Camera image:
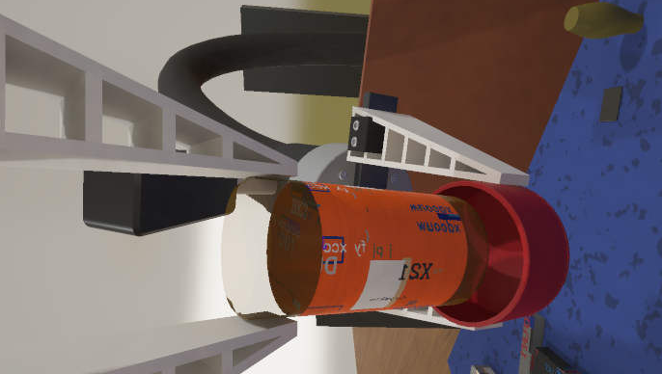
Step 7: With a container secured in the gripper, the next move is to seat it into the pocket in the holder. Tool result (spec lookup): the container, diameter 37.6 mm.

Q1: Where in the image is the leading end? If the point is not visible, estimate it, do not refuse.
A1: (448, 250)

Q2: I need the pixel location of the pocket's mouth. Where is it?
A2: (459, 253)

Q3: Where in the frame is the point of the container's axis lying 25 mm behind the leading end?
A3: (391, 249)

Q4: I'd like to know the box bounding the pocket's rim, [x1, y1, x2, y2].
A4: [411, 185, 523, 322]

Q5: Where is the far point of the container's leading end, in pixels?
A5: (416, 252)

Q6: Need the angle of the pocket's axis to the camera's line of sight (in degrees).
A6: 39.4

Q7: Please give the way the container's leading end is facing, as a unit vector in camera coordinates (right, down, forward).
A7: [0.87, 0.06, 0.49]

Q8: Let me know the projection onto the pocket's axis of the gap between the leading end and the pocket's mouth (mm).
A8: 1.7

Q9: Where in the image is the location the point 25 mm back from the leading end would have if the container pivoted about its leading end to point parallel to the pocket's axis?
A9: (395, 253)

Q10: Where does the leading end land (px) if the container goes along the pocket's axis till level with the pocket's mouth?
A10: (451, 249)

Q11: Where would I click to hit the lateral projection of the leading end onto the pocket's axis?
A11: (456, 253)

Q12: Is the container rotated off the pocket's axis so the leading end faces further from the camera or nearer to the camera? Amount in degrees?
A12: 3.8 deg nearer

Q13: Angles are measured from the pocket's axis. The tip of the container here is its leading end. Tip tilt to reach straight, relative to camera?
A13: 3.8° away from the camera.

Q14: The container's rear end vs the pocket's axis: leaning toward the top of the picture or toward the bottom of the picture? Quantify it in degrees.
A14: 3.6 deg up

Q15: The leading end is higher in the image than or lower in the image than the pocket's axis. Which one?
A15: higher

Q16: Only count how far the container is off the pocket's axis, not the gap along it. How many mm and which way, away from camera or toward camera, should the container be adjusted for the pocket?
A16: 3.4 mm toward the camera.

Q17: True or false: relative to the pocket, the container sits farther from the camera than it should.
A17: True

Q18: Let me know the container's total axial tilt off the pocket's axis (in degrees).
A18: 5.2
